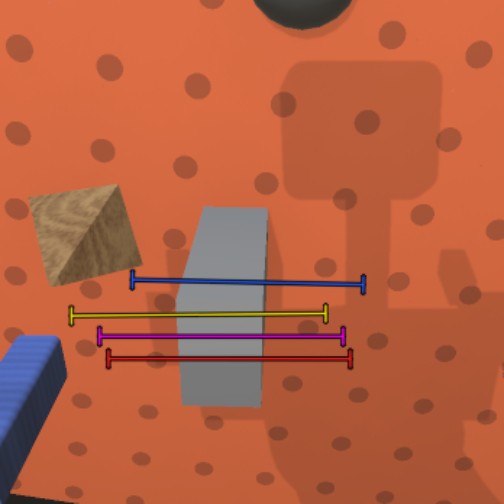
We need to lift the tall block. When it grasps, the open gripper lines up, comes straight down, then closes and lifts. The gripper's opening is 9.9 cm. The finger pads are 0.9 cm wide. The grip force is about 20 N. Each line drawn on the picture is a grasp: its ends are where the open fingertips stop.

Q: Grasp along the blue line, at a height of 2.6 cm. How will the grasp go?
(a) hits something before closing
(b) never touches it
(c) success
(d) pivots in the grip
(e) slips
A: c
